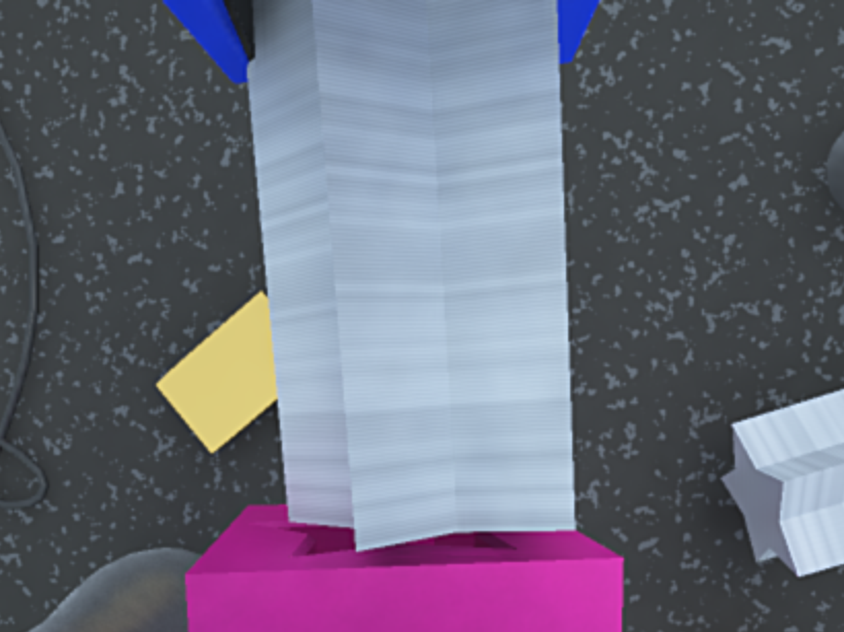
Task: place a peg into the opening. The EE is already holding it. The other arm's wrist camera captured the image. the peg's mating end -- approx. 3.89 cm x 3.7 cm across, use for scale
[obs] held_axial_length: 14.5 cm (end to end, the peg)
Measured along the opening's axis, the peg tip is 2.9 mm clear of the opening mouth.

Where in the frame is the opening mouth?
[394, 526]
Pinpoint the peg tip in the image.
[439, 516]
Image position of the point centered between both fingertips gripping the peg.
[399, 20]
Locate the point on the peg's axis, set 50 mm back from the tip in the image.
[413, 104]
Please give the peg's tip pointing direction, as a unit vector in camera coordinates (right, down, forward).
[0.07, 0.99, 0.15]
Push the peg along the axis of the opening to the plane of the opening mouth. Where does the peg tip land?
[439, 538]
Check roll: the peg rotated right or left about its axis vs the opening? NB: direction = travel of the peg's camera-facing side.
Right
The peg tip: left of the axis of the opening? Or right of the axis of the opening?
Right
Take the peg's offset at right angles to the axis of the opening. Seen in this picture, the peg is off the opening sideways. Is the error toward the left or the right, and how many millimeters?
Toward the right, 6.2 mm
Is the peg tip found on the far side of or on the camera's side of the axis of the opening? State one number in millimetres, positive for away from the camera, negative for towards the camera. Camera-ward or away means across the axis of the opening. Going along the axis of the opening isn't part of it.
-9.5
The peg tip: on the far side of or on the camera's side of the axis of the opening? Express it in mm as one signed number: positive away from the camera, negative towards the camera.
-9.5
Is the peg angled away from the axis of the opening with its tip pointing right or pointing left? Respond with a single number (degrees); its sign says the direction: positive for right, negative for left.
3
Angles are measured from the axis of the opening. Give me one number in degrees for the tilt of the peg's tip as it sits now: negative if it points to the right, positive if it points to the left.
-3°
